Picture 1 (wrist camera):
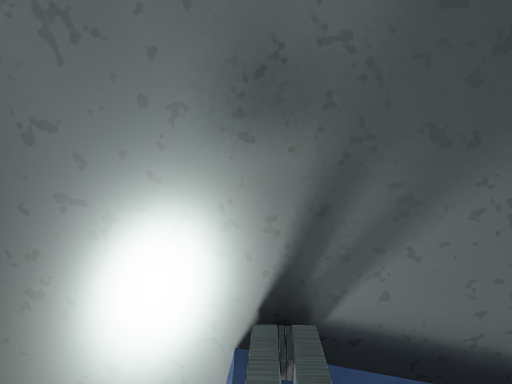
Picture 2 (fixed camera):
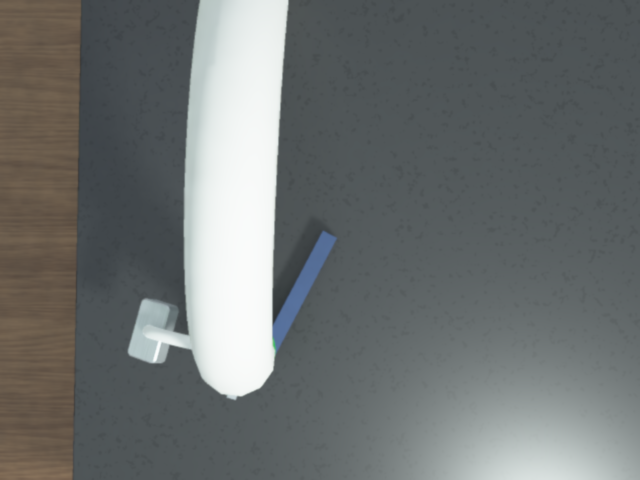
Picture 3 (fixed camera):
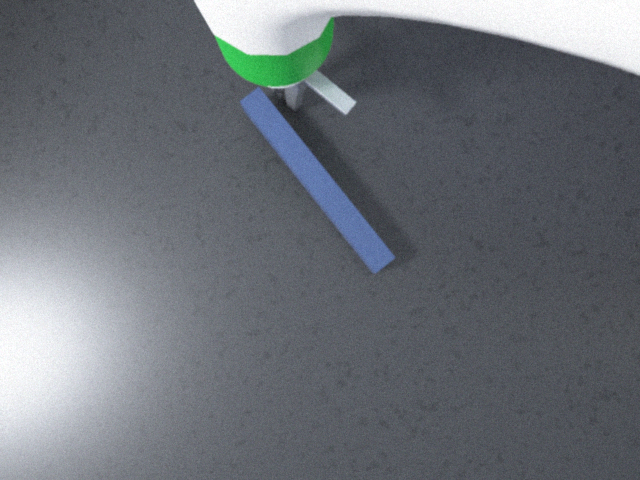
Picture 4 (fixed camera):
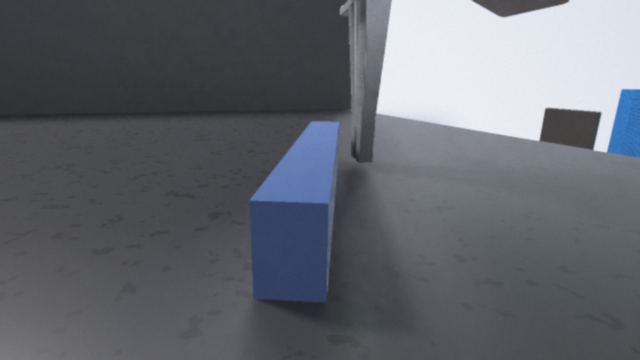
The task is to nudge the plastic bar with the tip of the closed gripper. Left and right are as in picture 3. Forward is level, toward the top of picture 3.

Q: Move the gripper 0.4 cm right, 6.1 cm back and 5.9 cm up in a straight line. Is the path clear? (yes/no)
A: no
